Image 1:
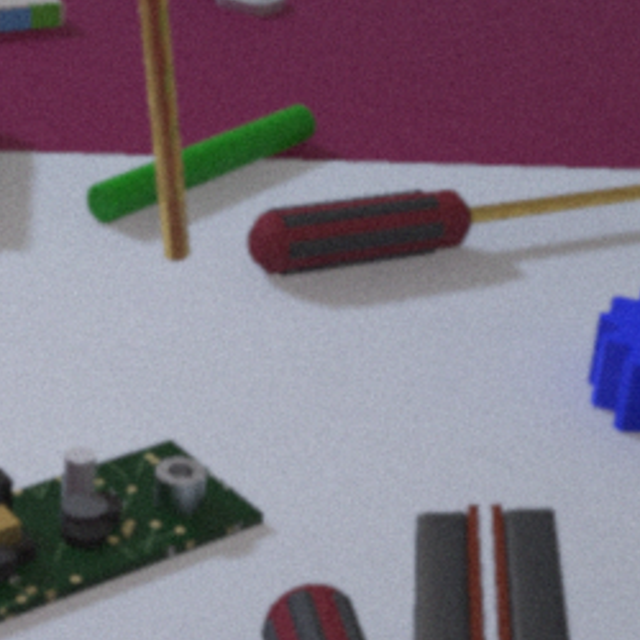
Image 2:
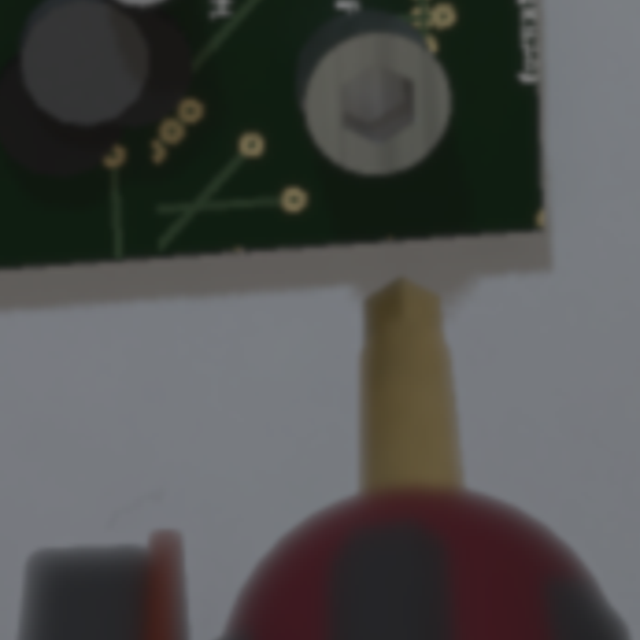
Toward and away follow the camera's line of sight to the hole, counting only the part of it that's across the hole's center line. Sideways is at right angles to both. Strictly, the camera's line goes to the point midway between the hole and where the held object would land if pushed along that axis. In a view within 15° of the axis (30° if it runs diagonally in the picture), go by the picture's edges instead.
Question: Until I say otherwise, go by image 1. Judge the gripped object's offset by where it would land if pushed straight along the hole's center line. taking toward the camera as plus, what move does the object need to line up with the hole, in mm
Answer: -2.2 mm

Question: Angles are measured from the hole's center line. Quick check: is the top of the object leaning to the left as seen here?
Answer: Yes.

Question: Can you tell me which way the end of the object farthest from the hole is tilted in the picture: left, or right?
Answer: Left

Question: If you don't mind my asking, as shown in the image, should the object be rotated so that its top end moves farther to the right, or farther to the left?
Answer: Its top end should move 9° farther to the right.

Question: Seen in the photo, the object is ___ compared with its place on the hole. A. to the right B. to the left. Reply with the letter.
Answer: B

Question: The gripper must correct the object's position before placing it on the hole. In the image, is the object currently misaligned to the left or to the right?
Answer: To the left

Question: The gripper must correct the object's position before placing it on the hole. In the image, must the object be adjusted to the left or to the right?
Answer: To the right
